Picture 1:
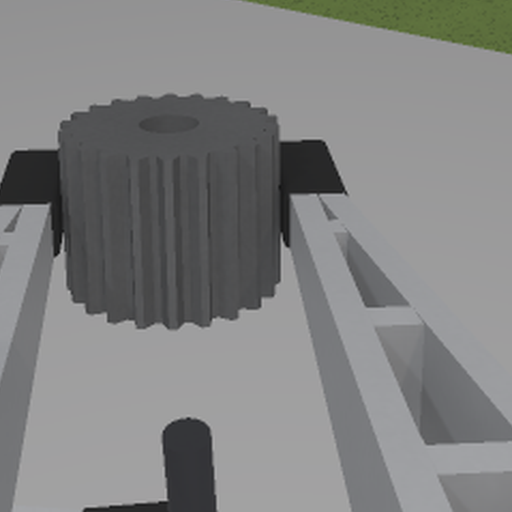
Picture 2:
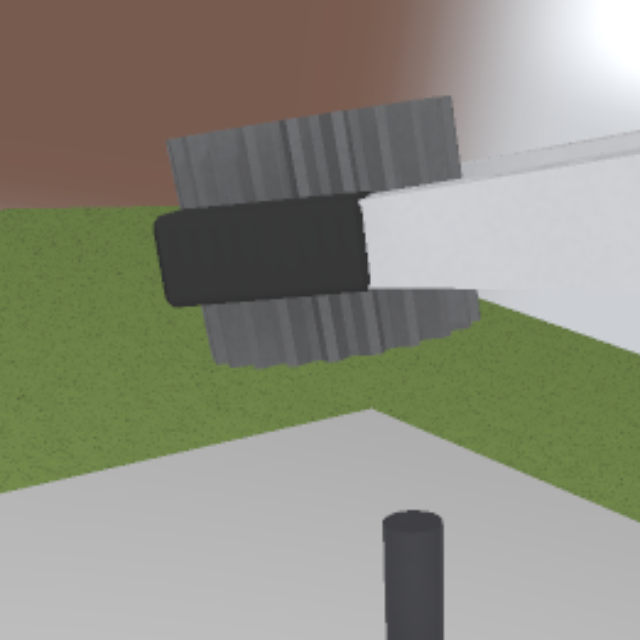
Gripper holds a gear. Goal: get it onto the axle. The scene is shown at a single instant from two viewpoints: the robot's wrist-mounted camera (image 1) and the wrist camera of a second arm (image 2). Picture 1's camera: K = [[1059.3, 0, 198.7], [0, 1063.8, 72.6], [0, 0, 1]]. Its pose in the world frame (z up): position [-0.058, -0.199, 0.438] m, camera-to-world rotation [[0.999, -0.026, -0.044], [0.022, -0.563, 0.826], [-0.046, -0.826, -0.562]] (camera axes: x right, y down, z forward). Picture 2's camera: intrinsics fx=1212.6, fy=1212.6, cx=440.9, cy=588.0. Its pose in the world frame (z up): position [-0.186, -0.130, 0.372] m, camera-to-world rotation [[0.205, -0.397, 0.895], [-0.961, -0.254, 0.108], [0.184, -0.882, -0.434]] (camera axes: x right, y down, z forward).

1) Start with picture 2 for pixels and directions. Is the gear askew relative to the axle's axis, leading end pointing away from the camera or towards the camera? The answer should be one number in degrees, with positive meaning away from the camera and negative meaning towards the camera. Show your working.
If it were straight, the gear would be seen about 77° from end-on
It's seen about 81° from end-on
Its tail end leans 81 - 77 = 4° away from the camera, so its leading end points towards the camera
=> -4

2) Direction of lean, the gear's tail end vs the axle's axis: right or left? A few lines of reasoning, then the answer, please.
Leading end at [347, 335]
20 mm back along its center line: [310, 126]
If it were straight, that would be at [338, 125]
The difference has a component of 28.3 px left
At about 10.57 px/mm, that's 28.3 / 10.57 = 2.7 mm
Its tail end leans asin(2.7 / 20) = 8° that way, so its leading end points right
=> Left

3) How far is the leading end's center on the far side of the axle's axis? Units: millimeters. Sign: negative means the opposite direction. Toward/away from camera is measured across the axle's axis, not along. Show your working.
Picture 2: leading end at [347, 335], axle at [412, 521]
Picture 1: leading end at [173, 278], axle at [186, 435]
Let g be the gap along the axis, d the offset away from picture 2's camera, and s the offset to the right in picture 2
s ≈ -6.3 mm
In picture 2 it looks 18.9 mm out along the axis: 0.93 g + 0.37 d + 0.01 s = 18.9
In picture 1 it looks 0.1 mm across the axis (right is positive): 0.99 d + 0.16 s = 0.1
Solving: g = 19.9 mm, d = 1.1 mm
=> 1.1
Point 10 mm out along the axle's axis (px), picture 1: [181, 373]
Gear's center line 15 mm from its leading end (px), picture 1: [170, 168]
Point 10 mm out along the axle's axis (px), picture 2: [411, 432]
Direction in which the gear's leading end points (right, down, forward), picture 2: [0.14, 0.92, 0.36]
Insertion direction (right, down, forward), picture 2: [0.01, 0.91, 0.42]
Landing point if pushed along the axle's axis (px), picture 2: [354, 519]
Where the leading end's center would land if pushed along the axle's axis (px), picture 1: [184, 402]
